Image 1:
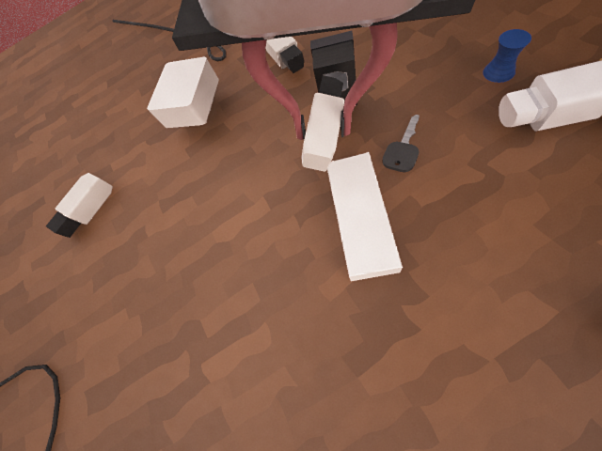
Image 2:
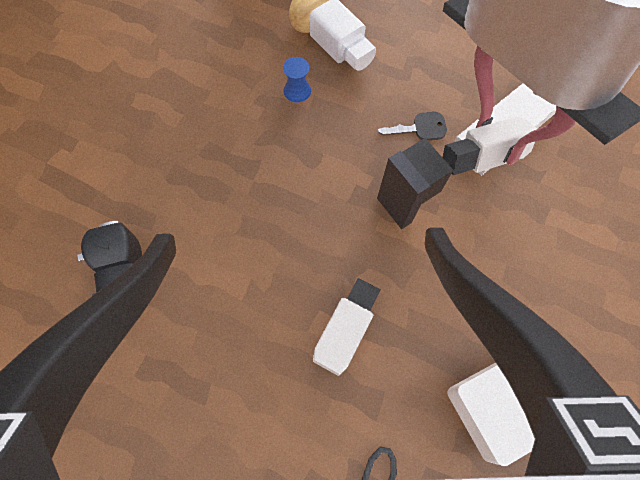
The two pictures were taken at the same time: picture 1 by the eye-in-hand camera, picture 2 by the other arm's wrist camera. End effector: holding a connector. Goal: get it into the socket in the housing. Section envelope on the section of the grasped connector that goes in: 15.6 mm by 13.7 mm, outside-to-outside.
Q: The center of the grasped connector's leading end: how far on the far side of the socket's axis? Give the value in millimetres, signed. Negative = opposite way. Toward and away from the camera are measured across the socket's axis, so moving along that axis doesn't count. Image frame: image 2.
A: -5.5

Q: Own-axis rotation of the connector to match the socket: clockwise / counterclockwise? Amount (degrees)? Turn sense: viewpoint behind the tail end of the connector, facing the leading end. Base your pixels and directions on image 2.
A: counterclockwise, 18°

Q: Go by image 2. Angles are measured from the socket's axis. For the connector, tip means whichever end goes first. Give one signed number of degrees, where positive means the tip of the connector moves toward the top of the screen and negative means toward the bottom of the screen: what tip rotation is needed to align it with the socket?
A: -14

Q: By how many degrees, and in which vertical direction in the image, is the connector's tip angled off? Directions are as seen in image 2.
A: 14° up

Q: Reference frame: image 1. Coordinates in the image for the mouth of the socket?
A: (336,83)

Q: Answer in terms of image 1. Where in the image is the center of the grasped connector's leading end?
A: (331,86)

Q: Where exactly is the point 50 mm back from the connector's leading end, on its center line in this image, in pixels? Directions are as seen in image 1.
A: (317,154)

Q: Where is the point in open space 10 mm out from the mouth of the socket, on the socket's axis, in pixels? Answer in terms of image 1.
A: (337,94)

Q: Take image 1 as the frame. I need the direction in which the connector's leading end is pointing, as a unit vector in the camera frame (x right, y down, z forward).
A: [0.19, -0.94, 0.28]

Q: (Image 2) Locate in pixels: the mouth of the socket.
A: (433,165)

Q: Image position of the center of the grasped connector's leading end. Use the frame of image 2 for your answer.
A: (449,158)

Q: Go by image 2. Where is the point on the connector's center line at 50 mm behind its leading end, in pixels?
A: (519,137)

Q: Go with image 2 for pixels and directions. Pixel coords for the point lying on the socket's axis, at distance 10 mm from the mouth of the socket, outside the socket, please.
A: (446,157)

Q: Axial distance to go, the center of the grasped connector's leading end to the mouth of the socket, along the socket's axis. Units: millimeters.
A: 7.9 mm

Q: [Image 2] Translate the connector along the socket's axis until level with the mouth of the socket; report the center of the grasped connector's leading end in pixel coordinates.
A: (438,165)

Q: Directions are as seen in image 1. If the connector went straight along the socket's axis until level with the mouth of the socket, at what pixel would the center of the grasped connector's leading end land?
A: (330,78)

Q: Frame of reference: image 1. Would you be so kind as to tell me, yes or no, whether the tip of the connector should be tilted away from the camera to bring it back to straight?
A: Yes
